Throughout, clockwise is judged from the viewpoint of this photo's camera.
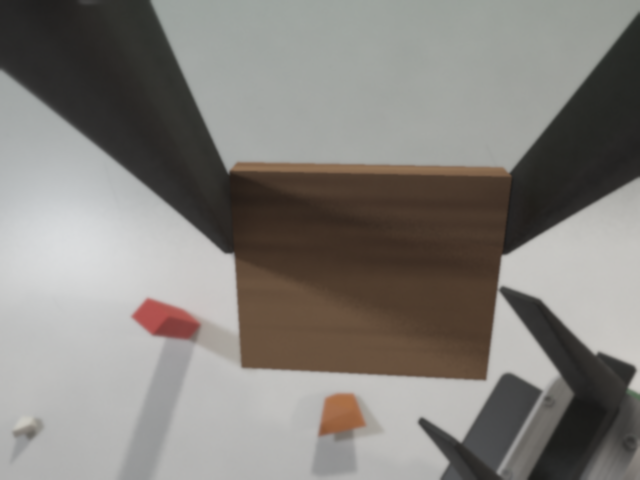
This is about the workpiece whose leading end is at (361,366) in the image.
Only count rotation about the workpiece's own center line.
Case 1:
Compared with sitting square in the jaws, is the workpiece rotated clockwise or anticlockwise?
Clockwise
